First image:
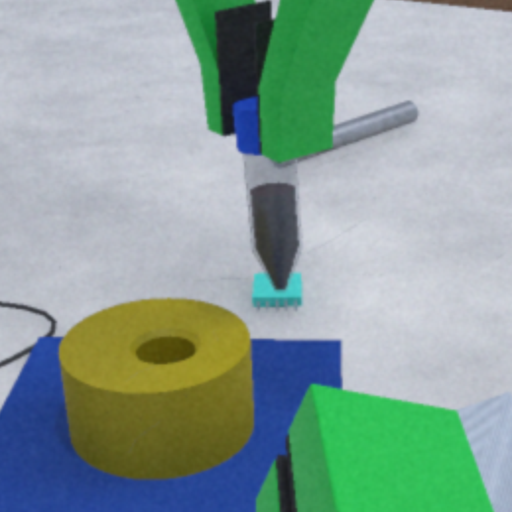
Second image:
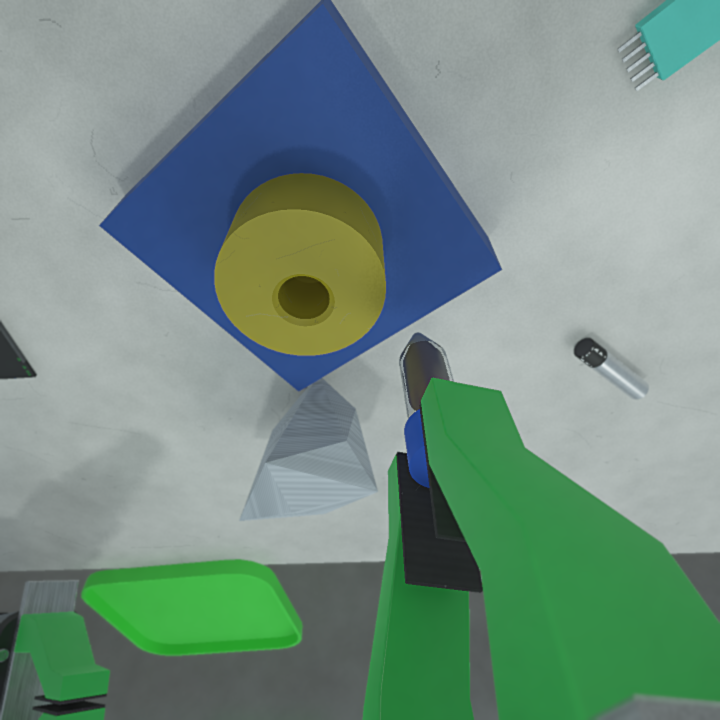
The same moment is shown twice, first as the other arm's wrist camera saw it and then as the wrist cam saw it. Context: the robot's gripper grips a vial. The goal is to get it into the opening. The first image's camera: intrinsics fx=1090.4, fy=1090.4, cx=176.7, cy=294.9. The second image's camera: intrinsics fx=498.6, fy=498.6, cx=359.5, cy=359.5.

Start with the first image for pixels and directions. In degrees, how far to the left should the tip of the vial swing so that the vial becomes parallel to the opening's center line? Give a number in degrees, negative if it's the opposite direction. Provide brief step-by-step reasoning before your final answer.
Tip at (280, 290)
30 mm back along its center line: (272, 185)
If it were straight, that would be at (277, 188)
The difference has a component of 4.6 px to the left
At about 3.81 px/mm, that's 4.6 / 3.81 = 1.2 mm
Its tail end leans asin(1.2 / 30) = 2° that way, so its tip points to the right
Final answer: 2

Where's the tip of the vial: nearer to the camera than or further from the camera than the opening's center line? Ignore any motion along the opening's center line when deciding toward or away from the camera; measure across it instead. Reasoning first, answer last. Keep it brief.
The first image: tip at (280, 290), opening at (165, 345)
The second image: tip at (417, 336), opening at (303, 301)
Let g be the gap along the axis, d the offset away from the first image's camera, and s the offset to the right in the first image
s ≈ 31.9 mm
In the first image it looks 12.2 mm out along the axis: 0.87 g + 0.49 d - 0.03 s = 12.2
In the second image it looks 5.4 mm out along the axis: 0.57 g - 0.69 d + 0.45 s = 5.4
Solving: g = 5.3 mm, d = 17.4 mm
Final answer: Further

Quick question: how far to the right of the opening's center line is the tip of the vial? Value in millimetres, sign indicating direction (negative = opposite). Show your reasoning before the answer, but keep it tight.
Tip at (280, 290), opening at (165, 345)
Gap along the axis ≈ 5.4 mm
Pushed straight in, it lands at (281, 307)
Its miss has a component of 118.1 px to the right
Scale that way ≈ 3.7 px/mm
Offset = 118.1 / 3.7 = 31.9 mm
Final answer: 31.9

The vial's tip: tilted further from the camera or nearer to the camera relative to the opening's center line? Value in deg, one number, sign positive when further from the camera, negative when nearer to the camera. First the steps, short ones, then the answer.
If it were straight, the vial would be seen about 63° from end-on
It's seen about 67° from end-on
Its tail end leans 67 - 63 = 4° further from the camera, so its tip points nearer to the camera
Final answer: -4
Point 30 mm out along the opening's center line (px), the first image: (156, 242)
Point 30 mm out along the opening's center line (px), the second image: (294, 366)
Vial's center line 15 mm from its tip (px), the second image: (424, 365)
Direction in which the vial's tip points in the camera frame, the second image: [-0.03, -0.59, 0.81]
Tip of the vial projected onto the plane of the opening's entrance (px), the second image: (416, 326)
